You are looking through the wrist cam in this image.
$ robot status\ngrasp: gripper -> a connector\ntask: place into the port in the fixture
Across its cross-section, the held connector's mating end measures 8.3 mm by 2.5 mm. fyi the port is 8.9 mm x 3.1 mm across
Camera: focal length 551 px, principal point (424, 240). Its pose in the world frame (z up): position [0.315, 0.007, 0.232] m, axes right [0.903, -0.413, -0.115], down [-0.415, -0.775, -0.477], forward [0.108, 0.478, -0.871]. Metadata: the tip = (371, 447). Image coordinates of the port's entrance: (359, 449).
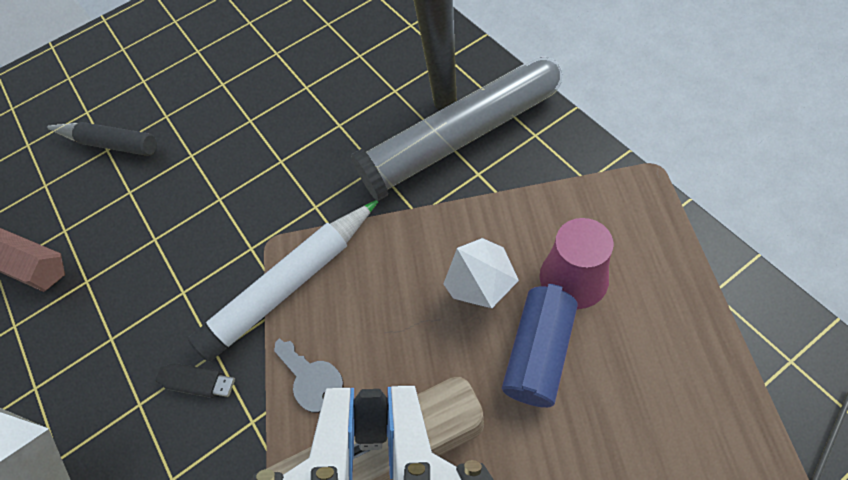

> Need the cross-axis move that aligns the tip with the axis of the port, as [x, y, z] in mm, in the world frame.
[-4.3, 1.5, 0.0]

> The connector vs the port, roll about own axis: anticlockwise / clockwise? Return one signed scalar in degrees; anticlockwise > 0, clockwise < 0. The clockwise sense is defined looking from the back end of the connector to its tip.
-20

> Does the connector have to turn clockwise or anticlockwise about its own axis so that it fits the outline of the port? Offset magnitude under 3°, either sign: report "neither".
anticlockwise

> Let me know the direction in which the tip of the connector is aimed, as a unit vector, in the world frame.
[-0.29, -0.24, -0.93]

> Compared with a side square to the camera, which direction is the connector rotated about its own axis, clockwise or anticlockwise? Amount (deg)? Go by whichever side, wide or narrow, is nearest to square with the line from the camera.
0°

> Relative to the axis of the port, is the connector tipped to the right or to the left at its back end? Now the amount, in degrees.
10° right

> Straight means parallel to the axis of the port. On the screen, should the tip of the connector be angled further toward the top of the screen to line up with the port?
Yes

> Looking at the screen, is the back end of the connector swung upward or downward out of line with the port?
upward

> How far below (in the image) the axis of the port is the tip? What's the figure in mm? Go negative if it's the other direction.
-0.4
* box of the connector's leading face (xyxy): [359, 443, 382, 450]
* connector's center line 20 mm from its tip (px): (370, 418)
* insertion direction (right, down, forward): [0.12, 0.48, 0.87]
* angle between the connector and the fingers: 64°
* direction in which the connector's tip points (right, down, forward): [-0.06, 0.75, 0.66]
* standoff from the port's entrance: 1.1 mm
